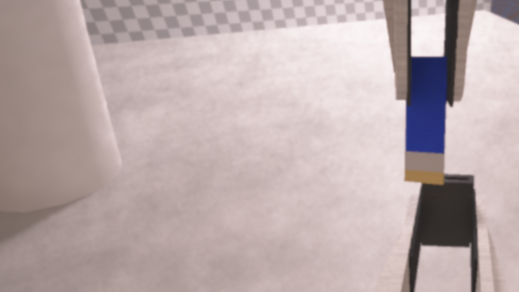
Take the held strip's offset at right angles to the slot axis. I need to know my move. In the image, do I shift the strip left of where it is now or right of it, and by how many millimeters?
Right of it, 8.2 mm
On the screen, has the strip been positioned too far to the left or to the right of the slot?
It has been positioned too far to the left.
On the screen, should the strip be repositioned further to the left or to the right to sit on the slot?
It should be repositioned further to the right.
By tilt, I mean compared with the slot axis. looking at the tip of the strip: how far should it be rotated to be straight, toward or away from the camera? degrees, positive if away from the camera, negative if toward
+25°
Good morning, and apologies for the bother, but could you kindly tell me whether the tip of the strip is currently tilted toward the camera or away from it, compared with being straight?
Toward
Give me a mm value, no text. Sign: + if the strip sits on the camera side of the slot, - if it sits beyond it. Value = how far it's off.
8.7
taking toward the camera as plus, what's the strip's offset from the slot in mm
+8.7 mm
